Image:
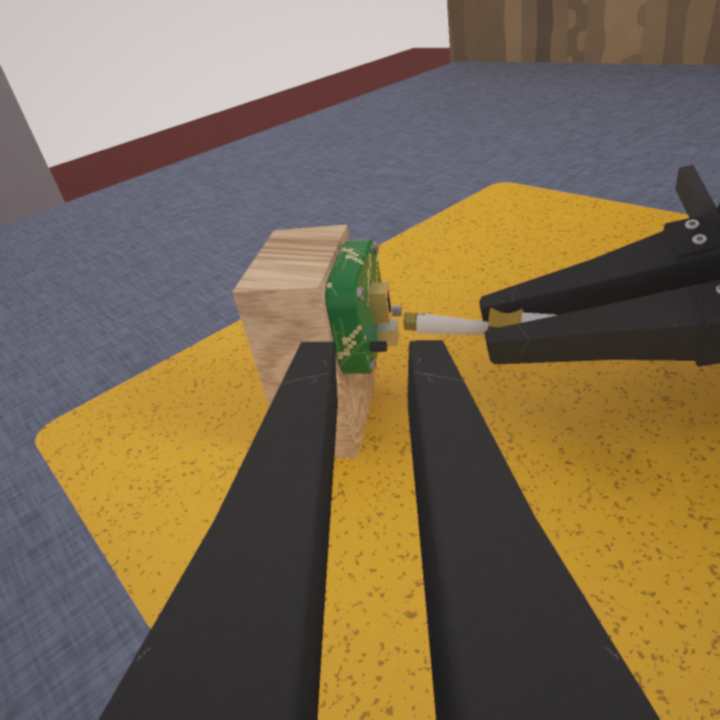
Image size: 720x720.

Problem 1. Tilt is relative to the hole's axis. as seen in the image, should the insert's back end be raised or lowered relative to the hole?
it should be raised.
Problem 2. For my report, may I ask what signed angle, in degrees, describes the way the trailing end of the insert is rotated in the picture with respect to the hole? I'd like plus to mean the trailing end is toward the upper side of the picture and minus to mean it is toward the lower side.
-6°
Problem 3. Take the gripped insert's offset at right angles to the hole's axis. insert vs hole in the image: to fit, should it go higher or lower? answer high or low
high
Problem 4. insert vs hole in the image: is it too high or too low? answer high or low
low
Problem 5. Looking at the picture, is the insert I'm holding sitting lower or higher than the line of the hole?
lower
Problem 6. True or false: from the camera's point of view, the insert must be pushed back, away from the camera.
False
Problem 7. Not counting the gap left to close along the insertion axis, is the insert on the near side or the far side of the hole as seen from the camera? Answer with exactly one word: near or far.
far
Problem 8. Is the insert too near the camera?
No
